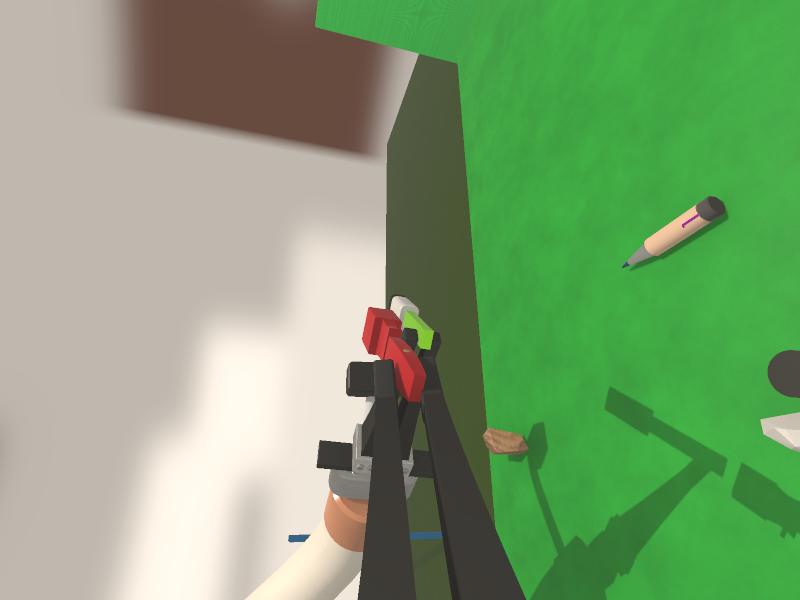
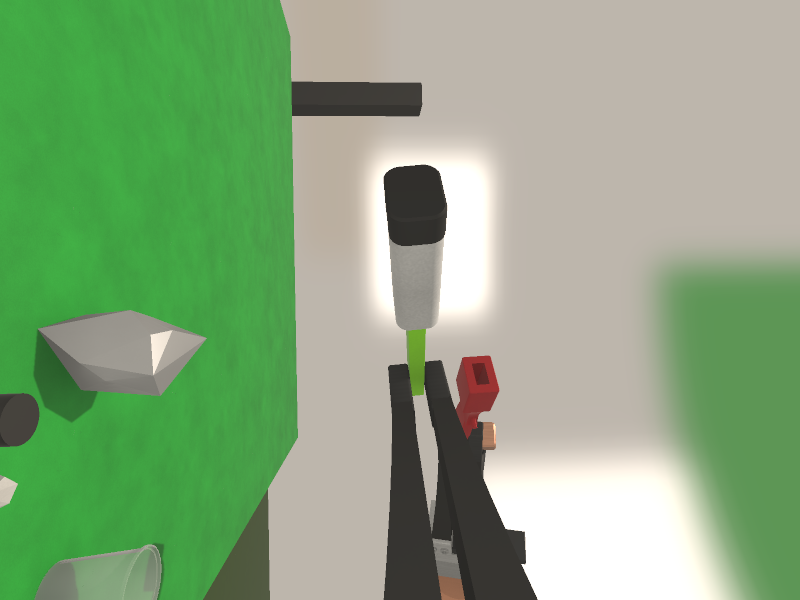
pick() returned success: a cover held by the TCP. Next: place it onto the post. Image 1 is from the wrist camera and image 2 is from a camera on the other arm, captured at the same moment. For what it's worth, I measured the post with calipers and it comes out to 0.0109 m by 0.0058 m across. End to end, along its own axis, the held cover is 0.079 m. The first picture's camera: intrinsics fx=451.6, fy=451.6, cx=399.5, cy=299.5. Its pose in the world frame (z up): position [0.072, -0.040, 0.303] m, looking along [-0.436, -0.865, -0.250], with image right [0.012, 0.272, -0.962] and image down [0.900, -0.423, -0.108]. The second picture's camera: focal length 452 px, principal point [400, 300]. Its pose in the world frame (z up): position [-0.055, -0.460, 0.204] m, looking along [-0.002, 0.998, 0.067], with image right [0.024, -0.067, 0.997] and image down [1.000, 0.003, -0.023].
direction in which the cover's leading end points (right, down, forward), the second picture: [0.05, -0.63, -0.77]
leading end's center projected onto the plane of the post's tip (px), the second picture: [482, 365]
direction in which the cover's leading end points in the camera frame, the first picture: [-0.23, -0.24, 0.94]
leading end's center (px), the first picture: [377, 325]
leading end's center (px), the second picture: [480, 373]
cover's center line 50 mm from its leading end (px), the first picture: [399, 359]
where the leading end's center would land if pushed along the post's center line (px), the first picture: [375, 322]
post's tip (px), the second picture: [415, 383]
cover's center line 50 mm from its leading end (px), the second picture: [463, 420]
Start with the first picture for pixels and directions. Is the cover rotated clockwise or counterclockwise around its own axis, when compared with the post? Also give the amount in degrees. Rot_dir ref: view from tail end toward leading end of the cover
clockwise, 1°
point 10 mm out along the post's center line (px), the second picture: [415, 393]
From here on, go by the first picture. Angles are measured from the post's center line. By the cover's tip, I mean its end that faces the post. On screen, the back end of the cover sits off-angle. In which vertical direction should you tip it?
Up
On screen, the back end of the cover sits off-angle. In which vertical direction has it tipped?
Down
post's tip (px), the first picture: [427, 339]
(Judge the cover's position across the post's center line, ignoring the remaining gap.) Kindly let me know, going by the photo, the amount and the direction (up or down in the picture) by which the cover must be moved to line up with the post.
Down, 11 mm
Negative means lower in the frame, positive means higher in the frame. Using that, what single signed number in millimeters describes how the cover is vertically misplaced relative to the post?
+11 mm
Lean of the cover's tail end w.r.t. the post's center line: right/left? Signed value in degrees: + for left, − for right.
-4
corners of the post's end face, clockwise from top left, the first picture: [424, 329], [433, 331], [430, 349], [420, 348]
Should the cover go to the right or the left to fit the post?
It should go to the right.
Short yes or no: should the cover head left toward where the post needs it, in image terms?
No
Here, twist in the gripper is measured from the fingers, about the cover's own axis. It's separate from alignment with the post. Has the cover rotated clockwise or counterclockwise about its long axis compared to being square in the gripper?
clockwise
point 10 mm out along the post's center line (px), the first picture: [431, 344]
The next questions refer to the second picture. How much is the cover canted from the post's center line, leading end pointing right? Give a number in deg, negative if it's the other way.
4
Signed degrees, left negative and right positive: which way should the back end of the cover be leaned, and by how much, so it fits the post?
+4°
